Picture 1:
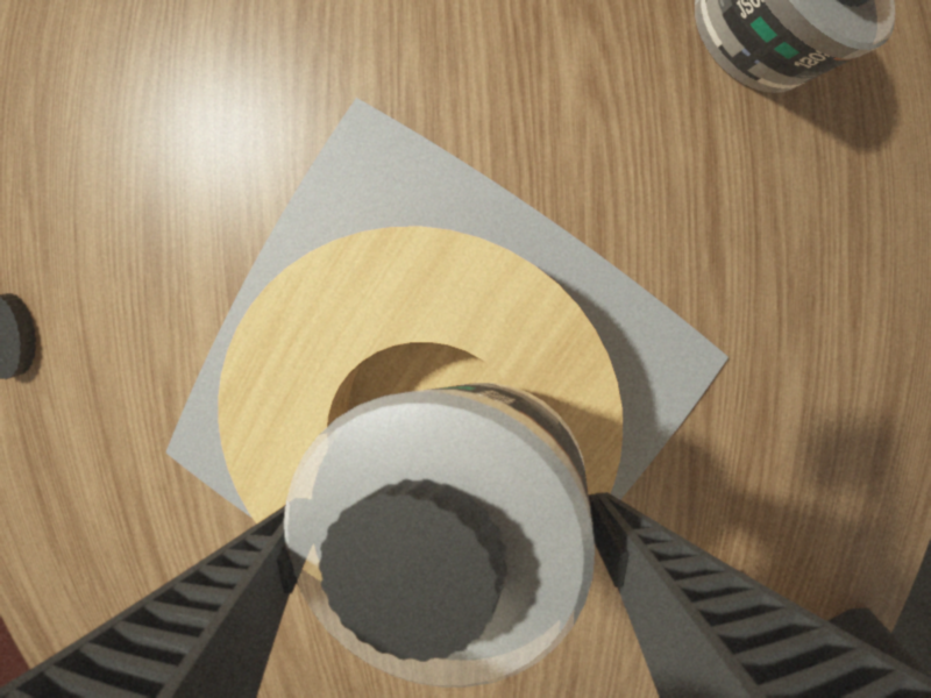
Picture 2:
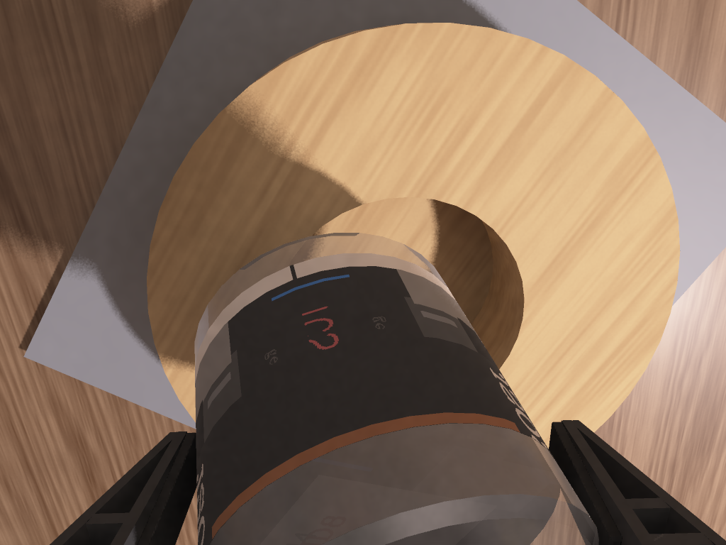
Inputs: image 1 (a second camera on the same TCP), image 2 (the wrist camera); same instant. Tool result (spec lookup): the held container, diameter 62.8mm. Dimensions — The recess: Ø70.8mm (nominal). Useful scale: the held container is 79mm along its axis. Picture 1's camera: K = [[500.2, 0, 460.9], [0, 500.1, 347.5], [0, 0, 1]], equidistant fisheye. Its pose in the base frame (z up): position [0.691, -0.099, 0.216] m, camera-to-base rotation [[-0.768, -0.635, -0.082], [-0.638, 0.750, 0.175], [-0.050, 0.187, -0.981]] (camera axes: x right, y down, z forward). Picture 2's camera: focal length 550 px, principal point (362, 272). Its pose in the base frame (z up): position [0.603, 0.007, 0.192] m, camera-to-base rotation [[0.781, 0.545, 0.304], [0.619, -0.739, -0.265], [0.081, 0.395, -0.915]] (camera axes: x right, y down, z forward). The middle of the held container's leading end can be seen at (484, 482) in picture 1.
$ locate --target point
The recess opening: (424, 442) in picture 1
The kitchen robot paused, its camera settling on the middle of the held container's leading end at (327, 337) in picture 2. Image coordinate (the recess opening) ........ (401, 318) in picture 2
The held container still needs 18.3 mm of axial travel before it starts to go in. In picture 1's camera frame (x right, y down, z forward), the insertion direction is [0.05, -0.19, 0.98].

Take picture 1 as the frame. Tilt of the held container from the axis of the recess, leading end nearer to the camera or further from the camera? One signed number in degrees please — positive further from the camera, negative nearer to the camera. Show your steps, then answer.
Leading end at (484, 482)
50 mm back along its center line: (445, 531)
If it were straight, that would be at (483, 578)
The difference has a component of 35.5 px nearer to the camera
At about 3.65 px/mm, that's 35.5 / 3.65 = 9.7 mm
Its rear end leans asin(9.7 / 50) = 11° that way, so its leading end points further from the camera
Answer: 11
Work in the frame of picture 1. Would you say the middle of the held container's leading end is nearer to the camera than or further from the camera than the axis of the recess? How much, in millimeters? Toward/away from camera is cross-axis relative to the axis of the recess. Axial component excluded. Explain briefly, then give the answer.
Picture 1: leading end at (484, 482), recess at (424, 442)
Picture 2: leading end at (327, 337), recess at (401, 318)
Let g be the gap along the axis, d the offset away from picture 1's camera, and s the offset to the right in picture 1
s ≈ 21.6 mm
In picture 1 it looks 6.2 mm out along the axis: 0.39 g + 0.91 d - 0.15 s = 6.2
In picture 2 it looks -0.7 mm out along the axis: 0.49 g - 0.8 d - 0.35 s = -0.7
Solving: g = 18.2 mm, d = 2.6 mm
Answer: 2.6 mm further
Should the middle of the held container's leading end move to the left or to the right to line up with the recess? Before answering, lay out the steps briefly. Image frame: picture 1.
Leading end at (484, 482), recess at (424, 442)
Gap along the axis ≈ 18.3 mm
Pushed straight in, it lands at (485, 459)
Its miss has a component of 62.4 px to the right
Scale that way ≈ 2.89 px/mm
Offset = 62.4 / 2.89 = 21.6 mm
Answer: Left
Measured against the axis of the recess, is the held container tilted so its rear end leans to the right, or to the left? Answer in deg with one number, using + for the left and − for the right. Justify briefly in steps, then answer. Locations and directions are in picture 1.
Leading end at (484, 482)
50 mm back along its center line: (445, 531)
If it were straight, that would be at (483, 578)
The difference has a component of 45.4 px to the left
At about 4.54 px/mm, that's 45.4 / 4.54 = 10.0 mm
Its rear end leans asin(10.0 / 50) = 12° that way, so its leading end points to the right
Answer: 12
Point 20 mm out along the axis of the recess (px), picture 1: (417, 466)
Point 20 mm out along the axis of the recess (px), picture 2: (413, 356)
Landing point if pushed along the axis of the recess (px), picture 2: (326, 304)
